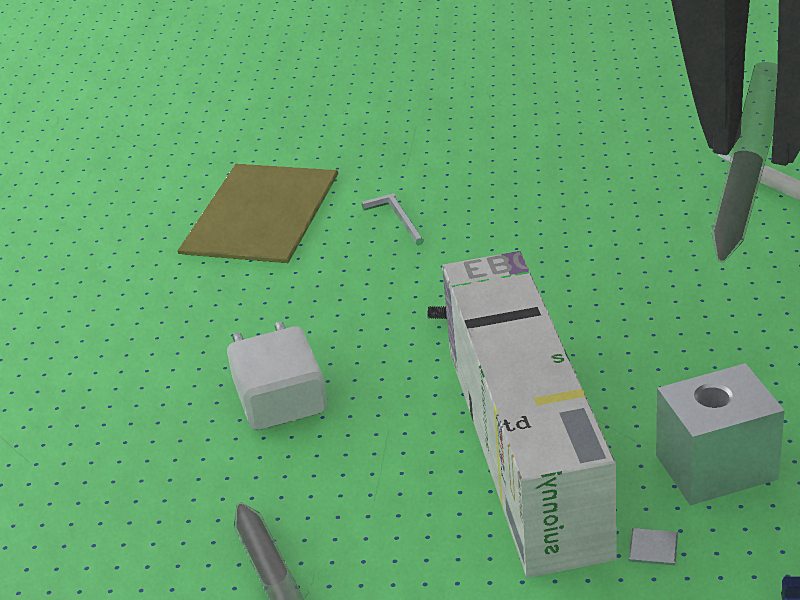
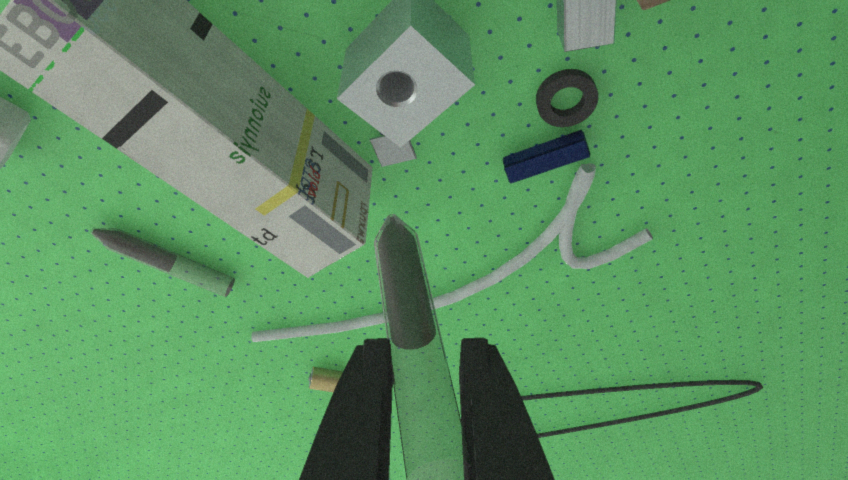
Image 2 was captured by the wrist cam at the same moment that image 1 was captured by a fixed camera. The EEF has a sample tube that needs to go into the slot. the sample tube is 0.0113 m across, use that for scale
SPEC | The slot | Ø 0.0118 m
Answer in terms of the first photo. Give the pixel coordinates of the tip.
[721, 260]
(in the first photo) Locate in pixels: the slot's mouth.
[713, 395]
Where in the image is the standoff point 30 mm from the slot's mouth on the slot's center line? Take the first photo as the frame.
[716, 331]
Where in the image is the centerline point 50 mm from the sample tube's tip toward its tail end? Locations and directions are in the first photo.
[755, 132]
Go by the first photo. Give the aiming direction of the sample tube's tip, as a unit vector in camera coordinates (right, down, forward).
[-0.10, 0.82, 0.57]
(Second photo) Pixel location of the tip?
[392, 218]
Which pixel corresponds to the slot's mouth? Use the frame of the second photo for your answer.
[396, 89]
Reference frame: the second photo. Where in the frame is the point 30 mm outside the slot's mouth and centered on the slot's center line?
[393, 143]
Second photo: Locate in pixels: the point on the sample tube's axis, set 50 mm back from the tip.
[420, 370]
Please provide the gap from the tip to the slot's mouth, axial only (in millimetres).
62 mm
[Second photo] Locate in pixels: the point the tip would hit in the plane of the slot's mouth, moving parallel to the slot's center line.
[398, 90]
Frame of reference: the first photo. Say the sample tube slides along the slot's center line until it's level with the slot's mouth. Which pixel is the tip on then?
[714, 396]
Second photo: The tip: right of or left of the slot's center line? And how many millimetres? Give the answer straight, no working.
right, 1 mm
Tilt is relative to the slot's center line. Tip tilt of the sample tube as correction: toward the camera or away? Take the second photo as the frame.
As correction, the tip should be tilted 7° toward the camera.
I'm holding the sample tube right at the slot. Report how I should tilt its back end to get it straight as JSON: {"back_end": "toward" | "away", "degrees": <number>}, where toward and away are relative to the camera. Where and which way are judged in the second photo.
{"back_end": "away", "degrees": 7}
